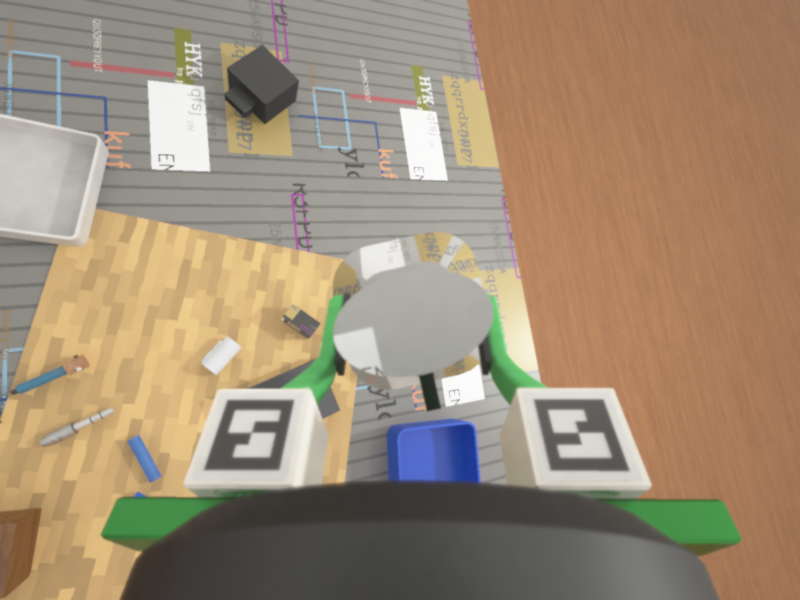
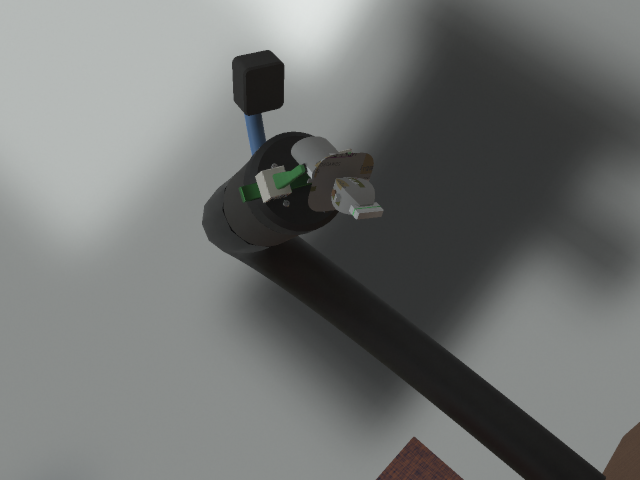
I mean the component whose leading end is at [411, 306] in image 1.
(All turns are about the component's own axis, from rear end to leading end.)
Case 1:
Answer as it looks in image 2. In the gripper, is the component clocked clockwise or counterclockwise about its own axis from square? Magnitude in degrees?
12° clockwise
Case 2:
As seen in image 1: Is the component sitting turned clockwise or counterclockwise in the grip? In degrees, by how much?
12° counterclockwise
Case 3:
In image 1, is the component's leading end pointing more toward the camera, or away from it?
away
